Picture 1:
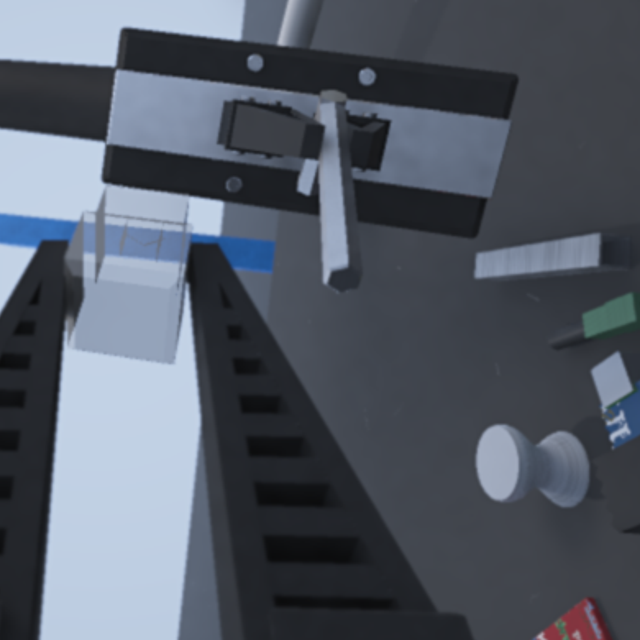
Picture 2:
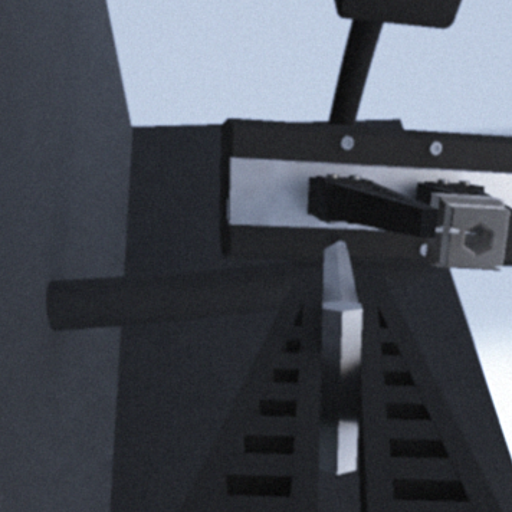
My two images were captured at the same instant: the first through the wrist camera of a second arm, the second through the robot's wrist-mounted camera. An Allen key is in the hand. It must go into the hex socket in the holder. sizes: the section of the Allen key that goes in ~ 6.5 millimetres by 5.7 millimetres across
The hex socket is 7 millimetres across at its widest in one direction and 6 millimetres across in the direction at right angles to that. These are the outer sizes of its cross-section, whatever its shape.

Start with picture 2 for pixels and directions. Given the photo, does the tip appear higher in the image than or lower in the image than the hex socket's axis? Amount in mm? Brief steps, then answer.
Tip at (335, 256), hex socket at (477, 239)
Gap along the axis ≈ 0.2 mm
Pushed straight in, it lands at (335, 255)
Its miss has a component of 17.0 px down in the image
Scale that way ≈ 4.1 px/mm
Offset = 17.0 / 4.1 = 4.1 mm
Answer: Lower, 4.1 mm
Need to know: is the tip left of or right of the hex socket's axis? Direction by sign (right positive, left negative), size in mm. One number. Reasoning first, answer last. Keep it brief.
Tip at (335, 256), hex socket at (477, 239)
Gap along the axis ≈ 0.2 mm
Pushed straight in, it lands at (335, 255)
Its miss has a component of 141.5 px left
Scale that way ≈ 4.13 px/mm
Offset = 141.5 / 4.13 = 34.3 mm
Answer: -34.3
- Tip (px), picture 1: (343, 279)
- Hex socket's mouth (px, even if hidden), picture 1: (145, 225)
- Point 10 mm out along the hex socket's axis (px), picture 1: (154, 194)
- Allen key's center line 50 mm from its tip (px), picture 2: (339, 305)
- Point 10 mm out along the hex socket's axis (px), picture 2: (487, 245)
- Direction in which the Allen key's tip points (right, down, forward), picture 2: [0.02, -0.25, 0.97]
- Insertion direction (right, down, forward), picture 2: [0.02, -0.25, 0.97]
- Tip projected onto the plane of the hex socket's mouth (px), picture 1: (343, 280)
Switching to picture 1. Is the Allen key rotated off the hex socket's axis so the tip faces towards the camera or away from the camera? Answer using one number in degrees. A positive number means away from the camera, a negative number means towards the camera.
0
